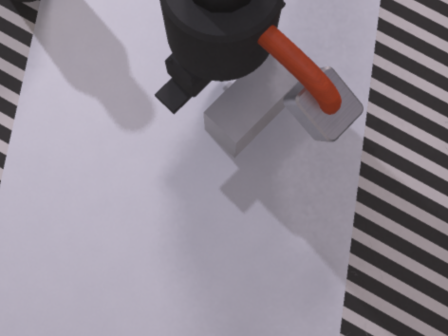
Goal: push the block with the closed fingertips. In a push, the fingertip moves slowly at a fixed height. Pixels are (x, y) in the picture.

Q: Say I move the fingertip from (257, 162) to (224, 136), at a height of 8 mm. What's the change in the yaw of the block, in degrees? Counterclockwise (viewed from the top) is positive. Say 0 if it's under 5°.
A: -36
